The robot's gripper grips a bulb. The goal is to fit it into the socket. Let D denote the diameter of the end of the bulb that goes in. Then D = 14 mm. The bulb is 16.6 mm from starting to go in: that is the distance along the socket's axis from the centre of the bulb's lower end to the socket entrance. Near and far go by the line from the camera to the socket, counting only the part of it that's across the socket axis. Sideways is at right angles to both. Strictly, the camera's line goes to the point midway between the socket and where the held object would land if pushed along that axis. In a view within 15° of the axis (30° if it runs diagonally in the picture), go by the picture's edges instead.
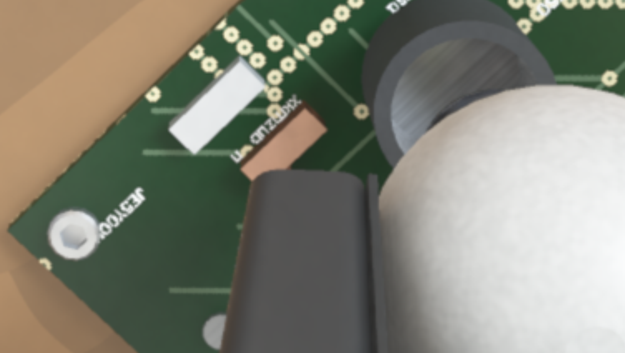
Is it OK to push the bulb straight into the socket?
Yes. It's lined up and straight, so slide it straight in.

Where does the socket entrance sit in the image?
(466, 111)

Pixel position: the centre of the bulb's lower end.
(491, 158)

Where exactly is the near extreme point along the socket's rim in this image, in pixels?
(432, 47)

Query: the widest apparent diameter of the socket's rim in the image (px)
152

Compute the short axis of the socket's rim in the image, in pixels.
143

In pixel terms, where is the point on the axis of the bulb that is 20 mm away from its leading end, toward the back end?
(528, 229)

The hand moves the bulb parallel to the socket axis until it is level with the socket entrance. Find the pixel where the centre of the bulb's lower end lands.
(465, 111)

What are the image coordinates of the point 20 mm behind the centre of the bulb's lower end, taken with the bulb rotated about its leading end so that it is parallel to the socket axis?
(528, 228)
